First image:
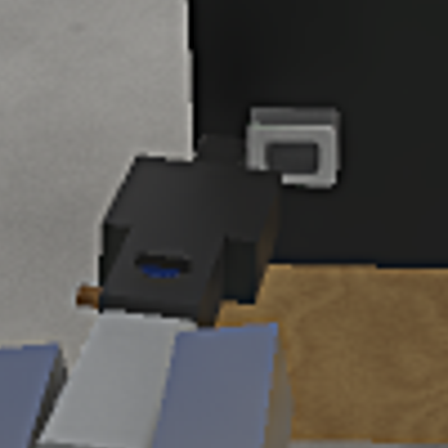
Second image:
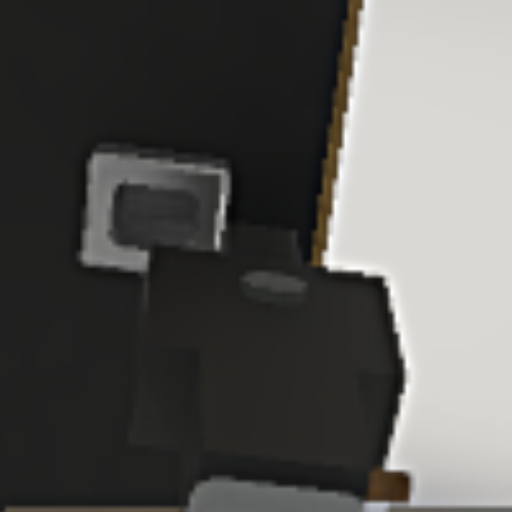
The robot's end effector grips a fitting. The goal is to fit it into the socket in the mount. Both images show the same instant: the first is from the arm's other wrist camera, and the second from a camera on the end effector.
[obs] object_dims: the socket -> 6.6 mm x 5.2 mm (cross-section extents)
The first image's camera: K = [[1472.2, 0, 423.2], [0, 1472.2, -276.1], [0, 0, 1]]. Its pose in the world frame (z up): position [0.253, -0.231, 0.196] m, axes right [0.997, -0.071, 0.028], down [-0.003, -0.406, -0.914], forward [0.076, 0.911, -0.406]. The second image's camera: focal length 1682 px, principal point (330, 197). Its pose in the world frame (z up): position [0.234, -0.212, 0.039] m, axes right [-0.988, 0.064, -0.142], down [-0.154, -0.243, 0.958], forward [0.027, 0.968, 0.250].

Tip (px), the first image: (225, 151)
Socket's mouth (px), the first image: (292, 157)
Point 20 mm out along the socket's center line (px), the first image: (276, 280)
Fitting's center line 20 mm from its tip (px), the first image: (184, 248)
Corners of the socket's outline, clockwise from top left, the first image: (264, 139), (319, 141), (319, 174), (265, 173)
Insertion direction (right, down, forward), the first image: [0.01, -0.41, 0.91]
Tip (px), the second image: (255, 249)
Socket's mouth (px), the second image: (153, 219)
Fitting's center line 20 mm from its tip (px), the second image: (265, 386)
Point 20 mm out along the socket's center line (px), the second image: (126, 300)
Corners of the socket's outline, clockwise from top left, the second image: (114, 181), (200, 192), (192, 256), (107, 245)
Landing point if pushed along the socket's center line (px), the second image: (256, 247)
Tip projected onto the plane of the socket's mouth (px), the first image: (225, 148)
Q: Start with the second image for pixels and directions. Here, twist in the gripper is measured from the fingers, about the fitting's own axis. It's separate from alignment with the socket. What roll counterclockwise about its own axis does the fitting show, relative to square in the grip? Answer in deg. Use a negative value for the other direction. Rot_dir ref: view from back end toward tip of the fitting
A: -11
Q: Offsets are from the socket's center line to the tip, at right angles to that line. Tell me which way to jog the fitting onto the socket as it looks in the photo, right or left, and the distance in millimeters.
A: Left, 8 millimeters
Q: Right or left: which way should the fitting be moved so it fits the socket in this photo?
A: left
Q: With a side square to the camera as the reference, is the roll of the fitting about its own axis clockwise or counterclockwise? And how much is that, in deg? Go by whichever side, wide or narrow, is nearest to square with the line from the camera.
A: 14° clockwise
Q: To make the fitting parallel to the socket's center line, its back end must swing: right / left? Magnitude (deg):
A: 6° left
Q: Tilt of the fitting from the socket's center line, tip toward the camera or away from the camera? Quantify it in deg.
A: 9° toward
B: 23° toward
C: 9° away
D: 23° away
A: A
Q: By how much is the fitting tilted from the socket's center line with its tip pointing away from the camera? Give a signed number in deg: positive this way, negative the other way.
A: -9
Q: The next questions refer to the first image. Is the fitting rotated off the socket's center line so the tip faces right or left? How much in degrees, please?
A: 6° right
